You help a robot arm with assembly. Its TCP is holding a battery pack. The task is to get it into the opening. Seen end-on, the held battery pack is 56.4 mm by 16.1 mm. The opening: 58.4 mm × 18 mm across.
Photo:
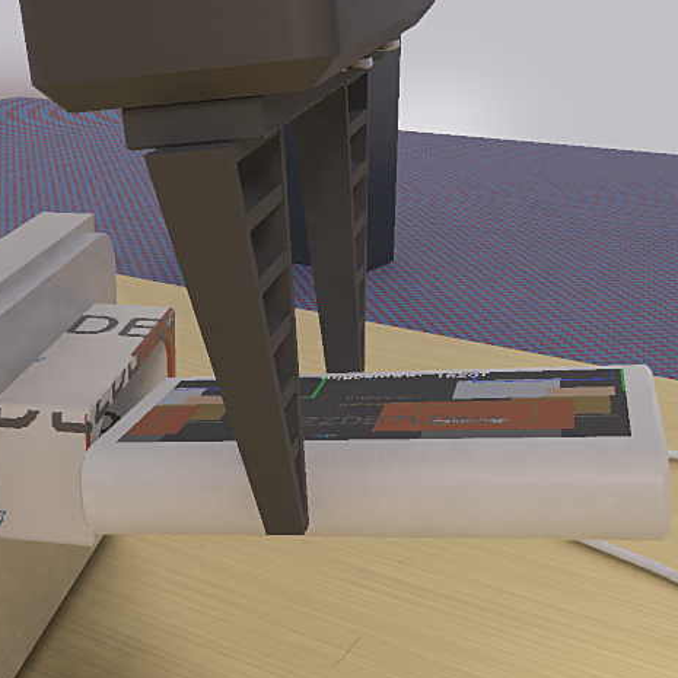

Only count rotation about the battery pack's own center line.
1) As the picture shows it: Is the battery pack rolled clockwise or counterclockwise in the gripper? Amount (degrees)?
Clockwise, 3°

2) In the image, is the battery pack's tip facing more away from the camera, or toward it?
Away
